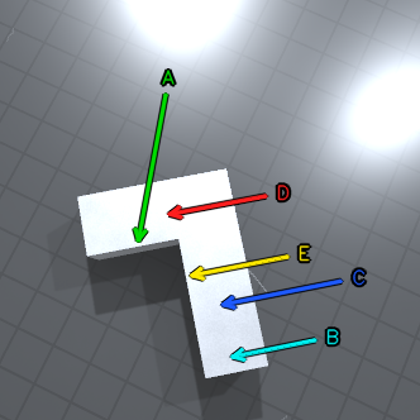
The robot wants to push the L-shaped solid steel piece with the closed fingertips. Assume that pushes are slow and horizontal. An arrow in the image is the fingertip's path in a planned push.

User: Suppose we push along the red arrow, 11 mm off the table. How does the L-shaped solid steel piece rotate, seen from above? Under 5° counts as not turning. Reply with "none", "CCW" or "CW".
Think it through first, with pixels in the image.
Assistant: The push goes from [265, 196] to [170, 214].
In the image, it goes mostly left.
The center of mass is at [187, 255].
The push's line passes above the center of mass.
Pushing left, above the center of mass, turns it counterclockwise.
Answer: CCW
